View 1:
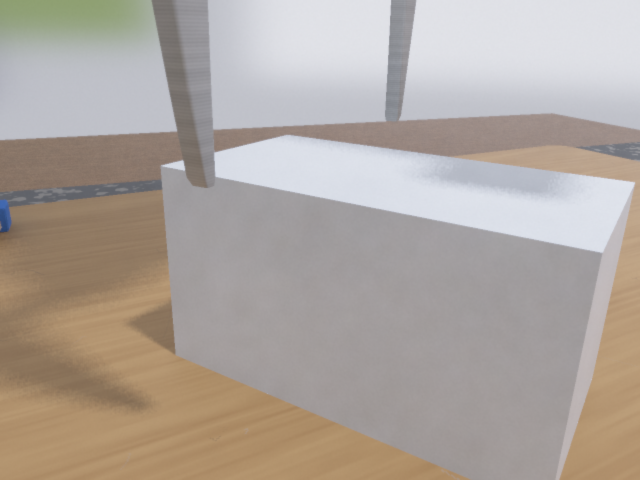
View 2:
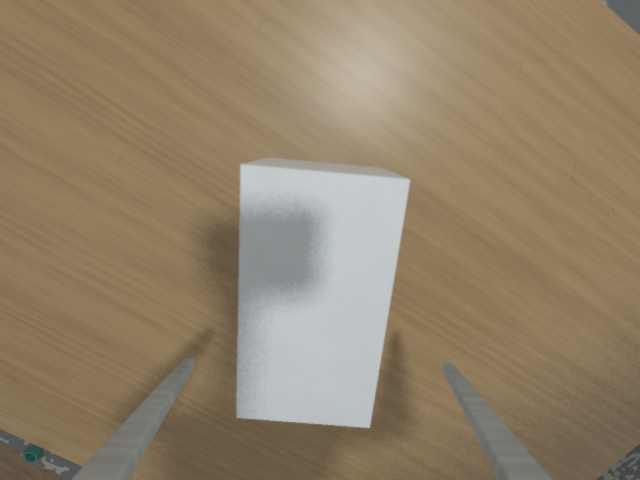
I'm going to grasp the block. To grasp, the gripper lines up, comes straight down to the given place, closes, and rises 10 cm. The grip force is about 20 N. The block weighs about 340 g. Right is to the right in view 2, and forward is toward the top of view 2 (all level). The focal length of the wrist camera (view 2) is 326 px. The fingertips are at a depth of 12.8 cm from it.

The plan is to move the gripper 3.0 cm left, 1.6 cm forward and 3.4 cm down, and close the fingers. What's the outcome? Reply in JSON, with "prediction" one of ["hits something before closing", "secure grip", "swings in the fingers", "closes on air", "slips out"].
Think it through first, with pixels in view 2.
Open fingertips: (155, 287) and (359, 292)
Their height above the table: 3.1 cm
Way in: a finger hits the block at (367, 318).
Answer: {"prediction": "hits something before closing"}

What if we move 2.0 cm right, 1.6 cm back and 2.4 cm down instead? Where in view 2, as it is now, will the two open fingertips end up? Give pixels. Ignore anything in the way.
(258, 358) and (463, 363)

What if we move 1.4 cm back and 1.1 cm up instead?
(186, 412) and (449, 418)

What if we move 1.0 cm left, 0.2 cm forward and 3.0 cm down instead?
(197, 319) and (400, 323)
